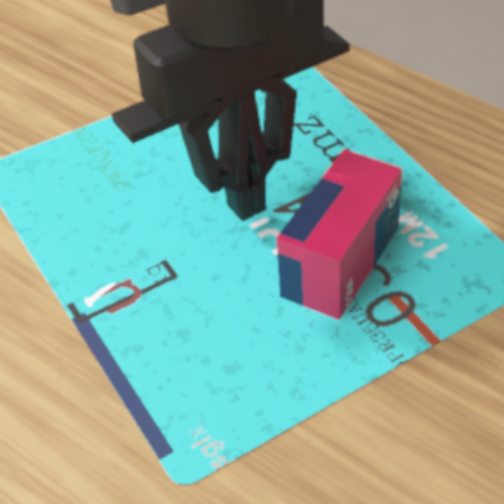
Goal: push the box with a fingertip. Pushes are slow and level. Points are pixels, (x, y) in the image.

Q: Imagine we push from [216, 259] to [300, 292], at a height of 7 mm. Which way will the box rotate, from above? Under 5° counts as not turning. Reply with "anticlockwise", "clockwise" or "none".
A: anticlockwise

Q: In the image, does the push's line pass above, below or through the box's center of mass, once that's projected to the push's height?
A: Below it

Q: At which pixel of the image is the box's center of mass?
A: [341, 232]

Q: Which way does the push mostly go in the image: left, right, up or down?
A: right
